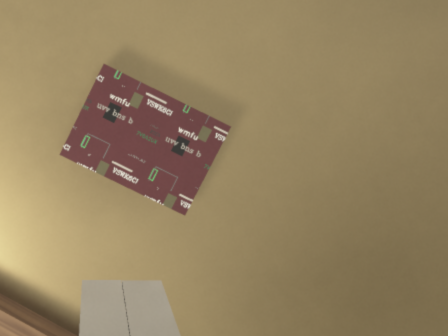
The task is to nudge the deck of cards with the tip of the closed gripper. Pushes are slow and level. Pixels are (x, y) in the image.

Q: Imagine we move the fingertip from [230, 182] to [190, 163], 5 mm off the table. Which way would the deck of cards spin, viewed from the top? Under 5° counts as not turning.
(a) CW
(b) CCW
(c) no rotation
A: c
